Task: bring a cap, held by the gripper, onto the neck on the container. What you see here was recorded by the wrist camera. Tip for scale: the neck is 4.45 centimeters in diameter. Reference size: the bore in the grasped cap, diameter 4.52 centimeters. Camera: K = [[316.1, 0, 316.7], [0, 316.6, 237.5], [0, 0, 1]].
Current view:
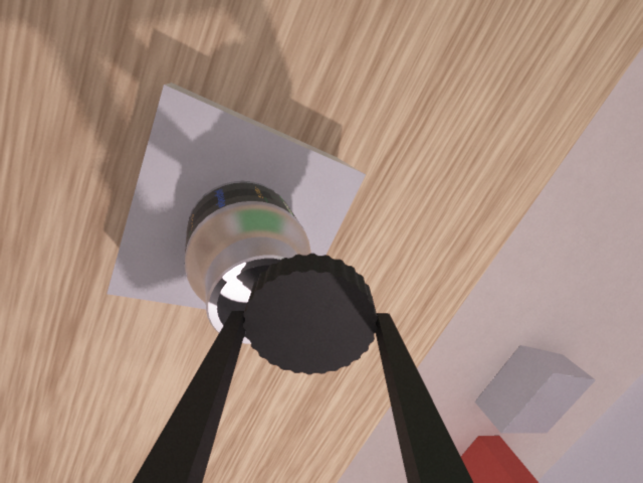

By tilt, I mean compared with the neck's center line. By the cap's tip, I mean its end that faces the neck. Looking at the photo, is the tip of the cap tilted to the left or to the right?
To the right.
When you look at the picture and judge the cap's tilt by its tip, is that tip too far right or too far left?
The tip is too far right.
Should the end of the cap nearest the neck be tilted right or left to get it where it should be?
left
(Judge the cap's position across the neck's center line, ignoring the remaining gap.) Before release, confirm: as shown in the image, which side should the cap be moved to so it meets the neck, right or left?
Left
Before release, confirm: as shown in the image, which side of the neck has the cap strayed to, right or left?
Right
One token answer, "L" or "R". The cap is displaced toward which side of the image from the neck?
R
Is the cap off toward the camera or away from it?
away
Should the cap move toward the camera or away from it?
toward
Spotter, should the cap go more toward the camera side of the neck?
Yes
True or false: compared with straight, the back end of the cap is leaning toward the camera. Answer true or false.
true
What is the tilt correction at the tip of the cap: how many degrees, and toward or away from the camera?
5° toward the camera
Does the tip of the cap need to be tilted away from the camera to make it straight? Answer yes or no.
no
